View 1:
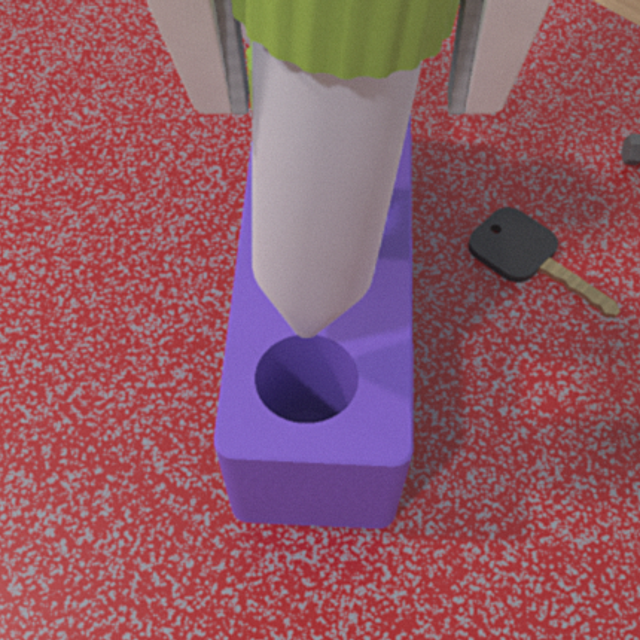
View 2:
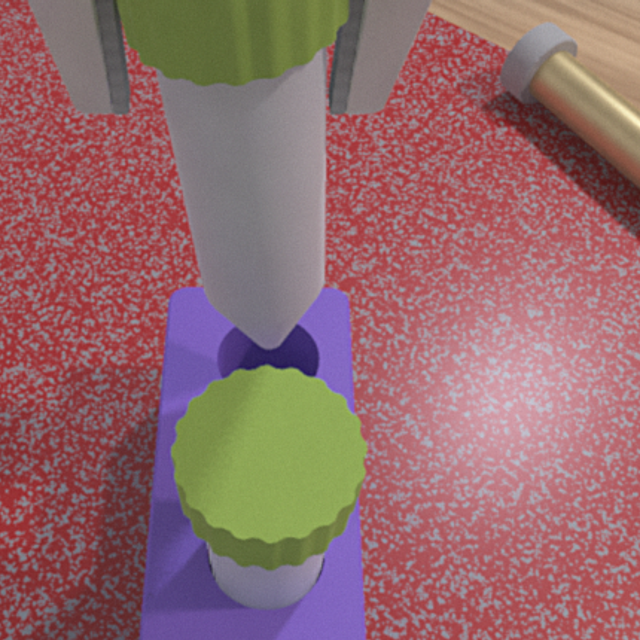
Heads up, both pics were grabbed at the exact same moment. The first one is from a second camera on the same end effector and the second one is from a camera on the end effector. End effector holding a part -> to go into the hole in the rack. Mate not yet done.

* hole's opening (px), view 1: (306,377)
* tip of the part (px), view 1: (306,326)
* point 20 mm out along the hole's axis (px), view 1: (306,329)
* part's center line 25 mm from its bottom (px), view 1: (314,253)
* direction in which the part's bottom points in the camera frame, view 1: [-0.11, 0.45, 0.89]
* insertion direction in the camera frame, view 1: [-0.04, 0.45, 0.89]
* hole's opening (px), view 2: (268,358)
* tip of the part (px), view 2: (269,337)
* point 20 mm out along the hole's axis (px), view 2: (269,307)
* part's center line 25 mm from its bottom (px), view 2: (261,263)
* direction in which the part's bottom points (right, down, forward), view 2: [0.11, 0.46, 0.88]
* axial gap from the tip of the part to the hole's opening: 15 mm
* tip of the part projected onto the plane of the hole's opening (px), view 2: (268,373)
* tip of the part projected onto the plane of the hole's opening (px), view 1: (306,362)
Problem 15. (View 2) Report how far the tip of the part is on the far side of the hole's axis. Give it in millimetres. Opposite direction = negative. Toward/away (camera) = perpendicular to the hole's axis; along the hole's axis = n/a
-4
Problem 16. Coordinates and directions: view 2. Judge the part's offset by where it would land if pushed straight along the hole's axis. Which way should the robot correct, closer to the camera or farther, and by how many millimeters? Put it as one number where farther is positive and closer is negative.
+4 mm
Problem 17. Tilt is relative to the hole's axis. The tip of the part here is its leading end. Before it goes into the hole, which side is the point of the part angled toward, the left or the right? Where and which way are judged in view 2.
It's angled toward the right.
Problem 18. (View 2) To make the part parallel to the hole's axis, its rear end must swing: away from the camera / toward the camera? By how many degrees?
0°
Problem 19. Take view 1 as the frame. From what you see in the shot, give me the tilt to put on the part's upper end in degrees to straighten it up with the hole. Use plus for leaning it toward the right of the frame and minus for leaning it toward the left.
-4°
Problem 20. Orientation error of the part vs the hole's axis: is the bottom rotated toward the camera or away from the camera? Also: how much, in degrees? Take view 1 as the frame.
0°
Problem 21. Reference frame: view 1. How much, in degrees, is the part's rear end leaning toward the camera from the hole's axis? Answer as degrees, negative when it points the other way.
0
